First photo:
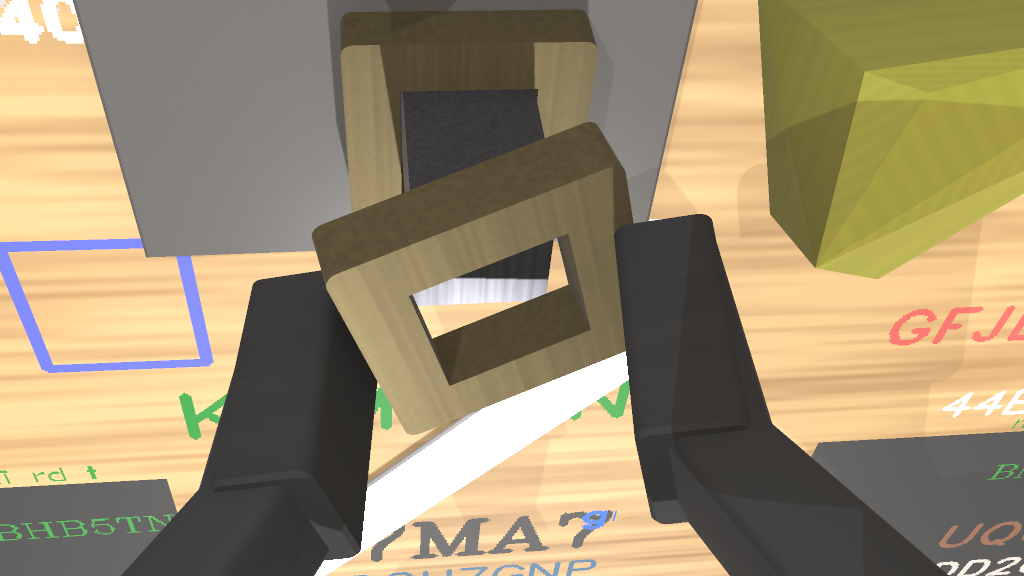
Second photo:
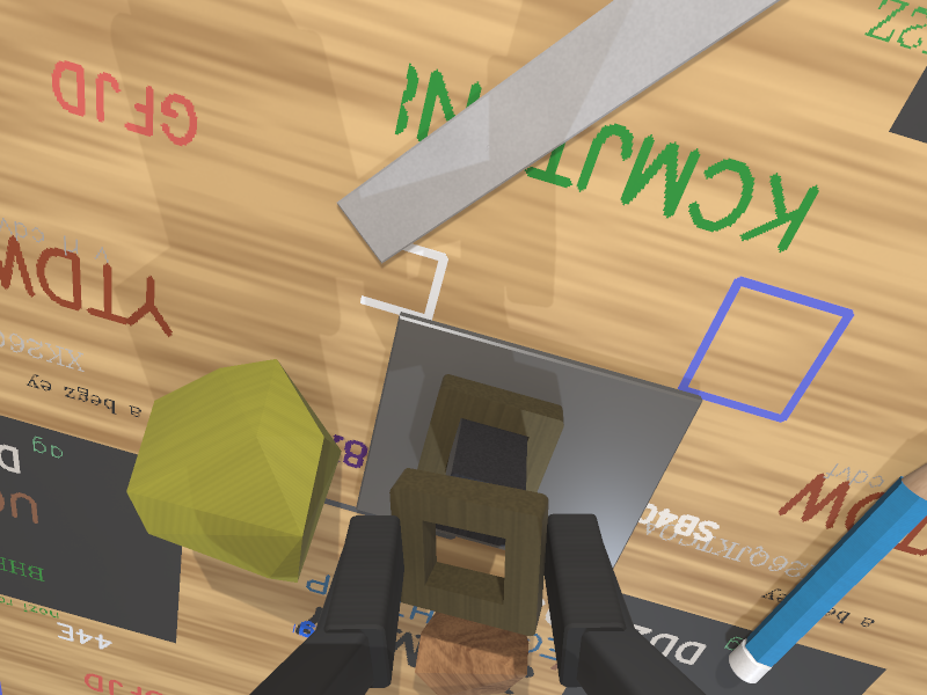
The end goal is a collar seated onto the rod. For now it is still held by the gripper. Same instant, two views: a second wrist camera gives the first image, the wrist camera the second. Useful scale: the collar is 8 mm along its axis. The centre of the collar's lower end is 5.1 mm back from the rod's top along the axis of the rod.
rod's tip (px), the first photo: [482, 257]
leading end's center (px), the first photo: [485, 266]
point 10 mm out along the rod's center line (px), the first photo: [490, 319]
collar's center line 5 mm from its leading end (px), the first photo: [498, 297]
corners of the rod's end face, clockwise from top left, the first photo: [411, 208], [558, 203], [545, 300], [412, 306]
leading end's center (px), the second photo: [473, 539]
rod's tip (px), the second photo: [478, 511]
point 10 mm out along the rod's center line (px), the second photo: [474, 543]
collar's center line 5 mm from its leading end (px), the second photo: [466, 554]
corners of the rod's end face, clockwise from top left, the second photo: [451, 472], [526, 493], [504, 547], [433, 528]
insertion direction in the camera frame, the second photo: [0.11, -0.44, 0.89]
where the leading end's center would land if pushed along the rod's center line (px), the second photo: [475, 523]
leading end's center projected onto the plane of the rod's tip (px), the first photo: [481, 235]
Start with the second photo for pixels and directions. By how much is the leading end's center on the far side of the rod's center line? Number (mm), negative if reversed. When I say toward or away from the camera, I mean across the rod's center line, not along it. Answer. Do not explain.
4
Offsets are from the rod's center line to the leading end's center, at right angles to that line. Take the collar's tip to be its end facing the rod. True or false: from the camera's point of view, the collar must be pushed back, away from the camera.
False
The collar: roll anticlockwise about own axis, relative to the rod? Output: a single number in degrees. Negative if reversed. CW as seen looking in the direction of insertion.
15
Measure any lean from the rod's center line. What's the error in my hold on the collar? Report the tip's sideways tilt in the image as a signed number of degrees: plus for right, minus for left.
12°
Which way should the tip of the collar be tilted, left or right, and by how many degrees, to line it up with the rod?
Left, 12 degrees
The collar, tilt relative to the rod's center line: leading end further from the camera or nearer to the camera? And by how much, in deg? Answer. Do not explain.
2° further
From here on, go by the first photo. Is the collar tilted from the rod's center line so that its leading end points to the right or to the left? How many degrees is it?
12° left
